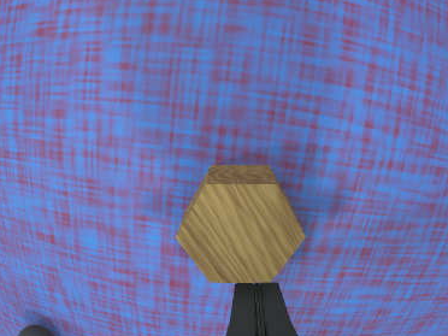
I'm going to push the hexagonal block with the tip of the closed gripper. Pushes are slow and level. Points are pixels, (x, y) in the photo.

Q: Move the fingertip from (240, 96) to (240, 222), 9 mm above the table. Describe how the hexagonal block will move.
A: It slides along with almost no turn.
